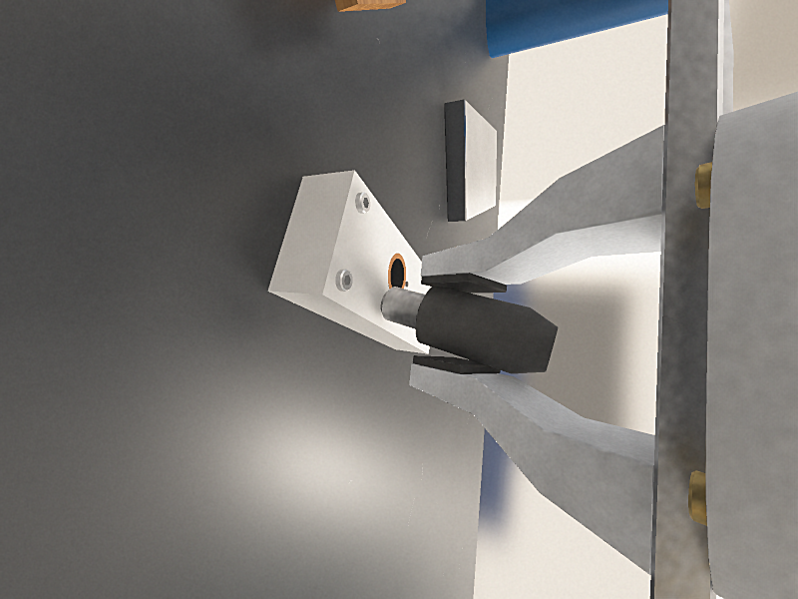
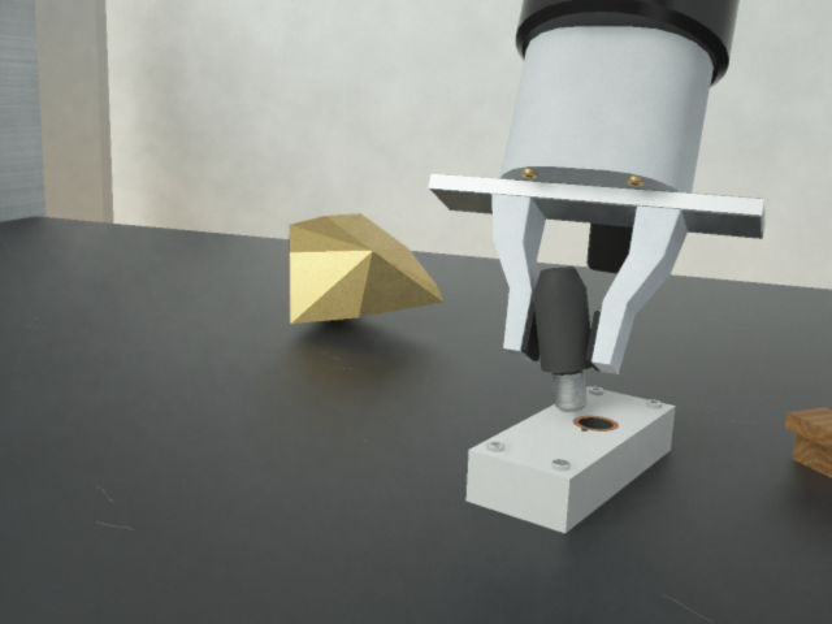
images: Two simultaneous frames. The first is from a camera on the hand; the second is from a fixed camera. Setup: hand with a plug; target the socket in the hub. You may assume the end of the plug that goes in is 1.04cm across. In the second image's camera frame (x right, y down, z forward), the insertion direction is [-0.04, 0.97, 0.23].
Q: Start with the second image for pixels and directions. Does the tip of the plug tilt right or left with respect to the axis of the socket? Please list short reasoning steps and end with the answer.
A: Tip at [571, 409]
30 mm back along its center line: [562, 318]
If it were straight, that would be at [579, 319]
The difference has a component of 16.6 px left
At about 3.18 px/mm, that's 16.6 / 3.18 = 5.2 mm
Its tail end leans asin(5.2 / 30) = 10° that way, so its tip points right
Answer: right
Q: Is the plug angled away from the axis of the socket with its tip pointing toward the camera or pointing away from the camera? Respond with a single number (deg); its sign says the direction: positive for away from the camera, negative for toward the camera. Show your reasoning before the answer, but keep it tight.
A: Tip at [571, 409]
30 mm back along its center line: [562, 318]
If it were straight, that would be at [579, 319]
The difference has a component of 1.5 px away from the camera
At about 0.71 px/mm, that's 1.5 / 0.71 = 2.1 mm
Its tail end leans asin(2.1 / 30) = 4° that way, so its tip points toward the camera
Answer: -4
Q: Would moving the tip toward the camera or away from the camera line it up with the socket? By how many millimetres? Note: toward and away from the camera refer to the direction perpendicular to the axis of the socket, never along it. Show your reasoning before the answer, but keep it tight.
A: The second image: tip at [571, 409], socket at [595, 423]
The first image: tip at [387, 302], socket at [397, 275]
Let g be the gap along the axis, d the offset away from the second image's camera, and s the offset to the right in the second image
s ≈ -7.8 mm
In the second image it looks 3.7 mm out along the axis: 0.94 g + 0.33 d = 3.7
In the first image it looks -2.8 mm out along the axis: 0.91 g - 0.41 d - 0.02 s = -2.8
Solving: g = 0.8 mm, d = 9.0 mm
Answer: 9.0 mm toward
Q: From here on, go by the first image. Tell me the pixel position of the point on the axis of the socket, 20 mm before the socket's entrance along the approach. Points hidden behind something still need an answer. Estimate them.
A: [458, 277]
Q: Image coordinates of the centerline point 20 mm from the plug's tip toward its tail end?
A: [449, 320]
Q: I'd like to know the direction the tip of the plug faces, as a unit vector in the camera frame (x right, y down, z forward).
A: [-0.86, -0.24, 0.44]
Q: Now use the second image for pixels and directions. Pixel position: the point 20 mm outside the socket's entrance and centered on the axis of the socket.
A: [600, 362]
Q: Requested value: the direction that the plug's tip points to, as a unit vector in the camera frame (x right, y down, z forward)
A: [0.12, 0.99, 0.12]
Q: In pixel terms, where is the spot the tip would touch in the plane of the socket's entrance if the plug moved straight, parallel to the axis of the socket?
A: [571, 411]
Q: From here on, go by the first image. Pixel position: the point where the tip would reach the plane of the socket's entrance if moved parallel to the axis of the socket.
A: [384, 302]
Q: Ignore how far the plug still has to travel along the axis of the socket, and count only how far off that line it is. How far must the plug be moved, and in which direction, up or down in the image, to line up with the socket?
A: 8.6 mm up
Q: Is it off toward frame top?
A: No
